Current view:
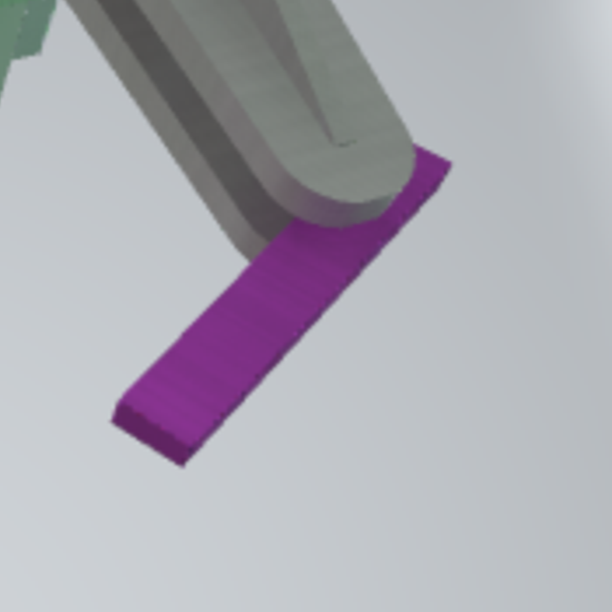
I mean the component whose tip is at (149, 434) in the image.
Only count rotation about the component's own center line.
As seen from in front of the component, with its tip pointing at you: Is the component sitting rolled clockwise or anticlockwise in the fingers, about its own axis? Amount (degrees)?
8° anticlockwise
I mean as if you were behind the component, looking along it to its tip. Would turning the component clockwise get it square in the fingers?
No
